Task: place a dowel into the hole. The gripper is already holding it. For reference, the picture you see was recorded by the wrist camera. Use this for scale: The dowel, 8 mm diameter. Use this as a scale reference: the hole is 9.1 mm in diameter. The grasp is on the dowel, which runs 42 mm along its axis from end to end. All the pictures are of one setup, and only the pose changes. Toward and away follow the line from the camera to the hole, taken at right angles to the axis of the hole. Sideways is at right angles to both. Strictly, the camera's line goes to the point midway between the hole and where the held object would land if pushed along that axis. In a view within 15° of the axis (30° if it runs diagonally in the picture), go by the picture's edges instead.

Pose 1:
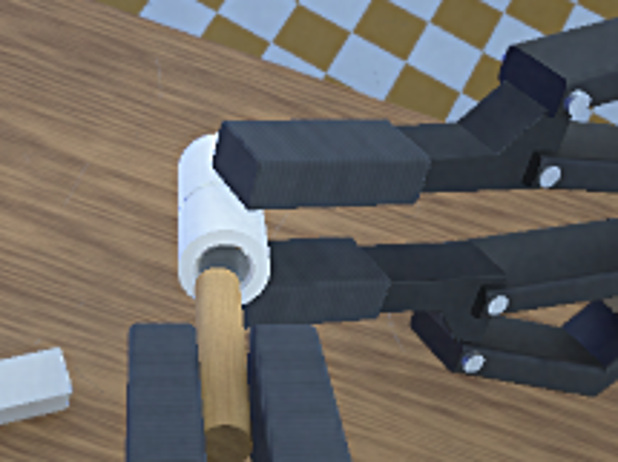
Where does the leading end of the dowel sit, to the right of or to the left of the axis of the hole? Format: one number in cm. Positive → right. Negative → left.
-0.1

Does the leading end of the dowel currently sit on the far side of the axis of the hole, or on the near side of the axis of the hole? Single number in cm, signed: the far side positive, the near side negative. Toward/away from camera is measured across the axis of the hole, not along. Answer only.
0.2

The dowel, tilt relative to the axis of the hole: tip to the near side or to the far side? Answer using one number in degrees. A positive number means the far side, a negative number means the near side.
-1

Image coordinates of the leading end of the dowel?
(217, 287)

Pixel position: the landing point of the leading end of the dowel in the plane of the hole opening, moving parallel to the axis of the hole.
(217, 278)

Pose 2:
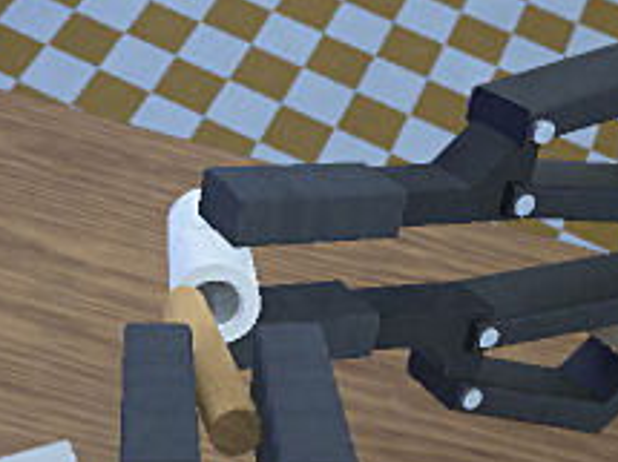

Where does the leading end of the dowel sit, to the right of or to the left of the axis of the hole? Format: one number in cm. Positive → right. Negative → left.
-0.6

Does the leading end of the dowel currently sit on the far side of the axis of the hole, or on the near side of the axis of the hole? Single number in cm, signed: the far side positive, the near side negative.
-0.3

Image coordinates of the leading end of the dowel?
(183, 305)

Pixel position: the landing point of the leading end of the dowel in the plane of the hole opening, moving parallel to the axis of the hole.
(182, 292)

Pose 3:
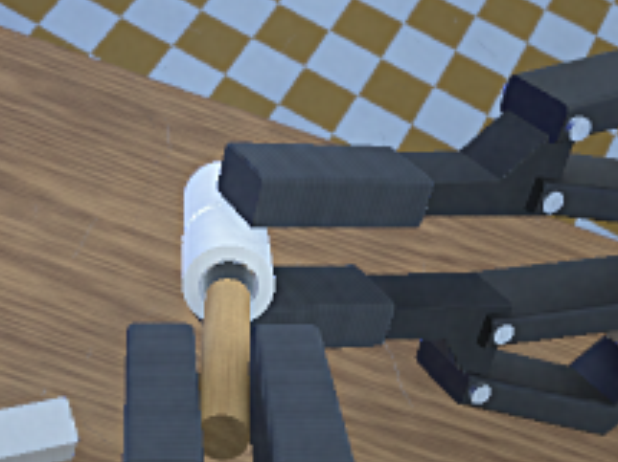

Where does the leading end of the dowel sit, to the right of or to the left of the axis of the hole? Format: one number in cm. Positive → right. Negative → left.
0.0

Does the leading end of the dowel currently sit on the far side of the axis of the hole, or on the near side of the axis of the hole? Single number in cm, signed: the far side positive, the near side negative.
0.1

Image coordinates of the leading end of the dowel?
(227, 298)

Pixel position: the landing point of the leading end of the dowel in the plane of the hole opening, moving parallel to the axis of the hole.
(227, 293)

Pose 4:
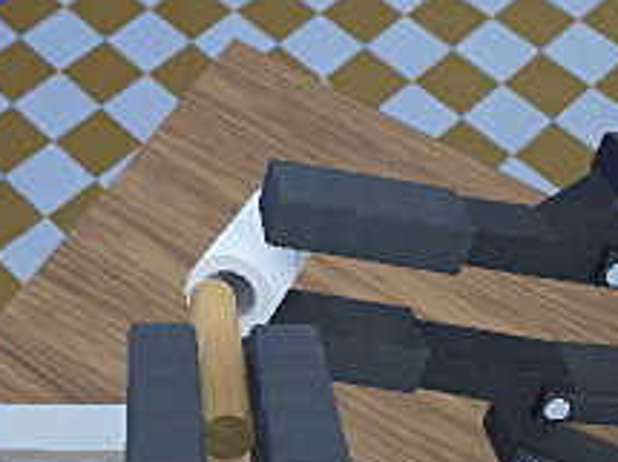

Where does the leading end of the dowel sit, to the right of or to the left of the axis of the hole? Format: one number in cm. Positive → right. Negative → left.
-0.2

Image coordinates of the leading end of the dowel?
(212, 298)

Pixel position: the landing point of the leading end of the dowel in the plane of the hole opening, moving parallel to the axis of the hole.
(216, 292)

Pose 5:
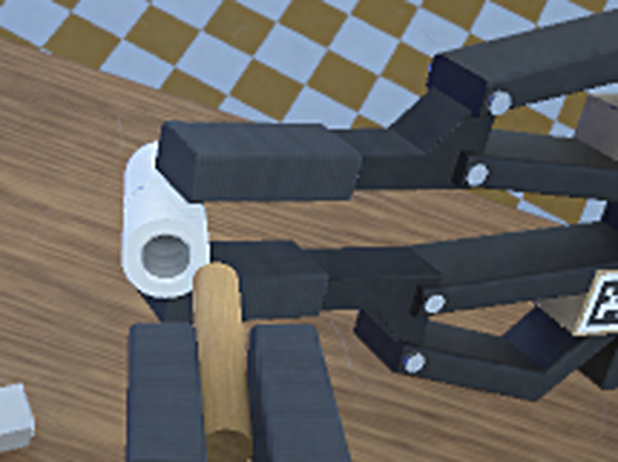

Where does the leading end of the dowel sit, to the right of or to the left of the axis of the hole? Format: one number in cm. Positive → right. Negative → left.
0.8

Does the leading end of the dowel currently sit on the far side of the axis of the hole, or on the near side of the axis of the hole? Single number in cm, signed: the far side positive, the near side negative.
0.0

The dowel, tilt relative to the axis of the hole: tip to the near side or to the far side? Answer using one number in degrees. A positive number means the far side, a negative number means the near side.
-8

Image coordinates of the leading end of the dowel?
(215, 281)

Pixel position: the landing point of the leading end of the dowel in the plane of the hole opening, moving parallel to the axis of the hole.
(212, 254)

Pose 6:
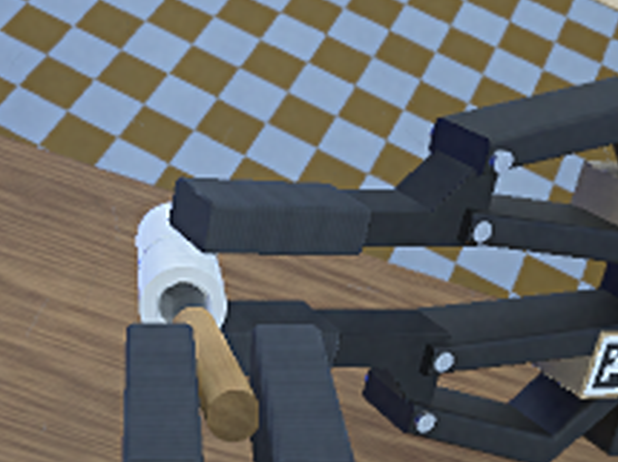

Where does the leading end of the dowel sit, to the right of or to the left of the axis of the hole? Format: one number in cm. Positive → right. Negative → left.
0.1

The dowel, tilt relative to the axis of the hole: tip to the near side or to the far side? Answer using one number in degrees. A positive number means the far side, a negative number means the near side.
5

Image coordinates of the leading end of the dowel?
(193, 328)

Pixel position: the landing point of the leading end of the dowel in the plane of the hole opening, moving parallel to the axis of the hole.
(190, 307)

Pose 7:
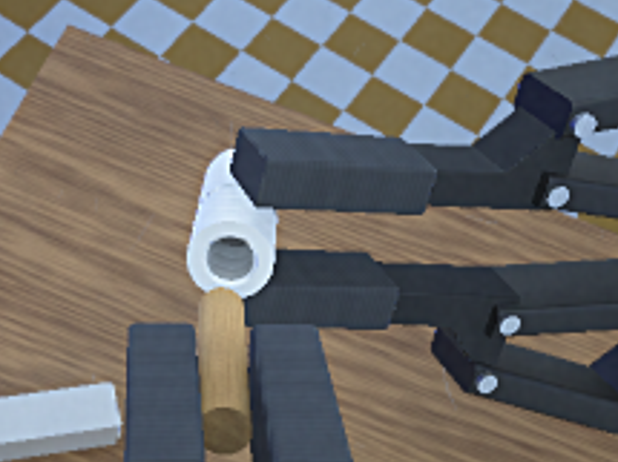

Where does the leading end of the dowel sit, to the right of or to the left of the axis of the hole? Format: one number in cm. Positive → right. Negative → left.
0.0

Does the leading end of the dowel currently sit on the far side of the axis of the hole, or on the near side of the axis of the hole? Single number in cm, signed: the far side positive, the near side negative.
0.2

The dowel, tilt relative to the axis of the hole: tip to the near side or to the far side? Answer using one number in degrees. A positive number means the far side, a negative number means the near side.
4

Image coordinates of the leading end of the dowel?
(221, 308)

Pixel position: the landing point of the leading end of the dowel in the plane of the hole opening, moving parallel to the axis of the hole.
(226, 270)

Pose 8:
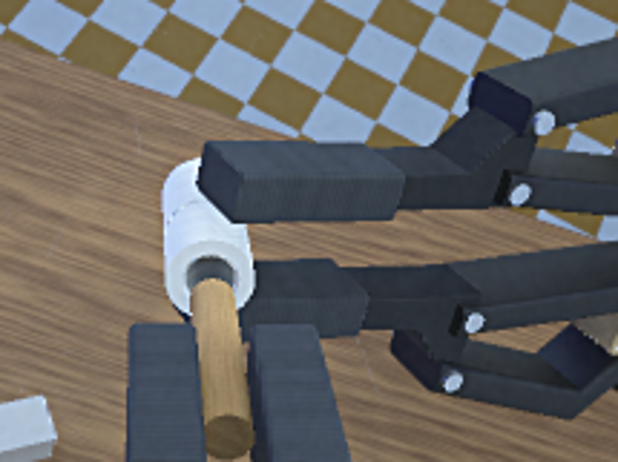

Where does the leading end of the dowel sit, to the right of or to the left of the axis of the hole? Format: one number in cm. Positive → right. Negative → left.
0.0

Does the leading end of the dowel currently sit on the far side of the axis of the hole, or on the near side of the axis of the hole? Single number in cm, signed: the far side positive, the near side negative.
0.0

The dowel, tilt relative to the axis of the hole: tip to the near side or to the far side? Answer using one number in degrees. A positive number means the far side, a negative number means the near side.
0

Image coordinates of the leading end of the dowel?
(212, 298)

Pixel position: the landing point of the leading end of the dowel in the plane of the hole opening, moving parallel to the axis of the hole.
(210, 280)
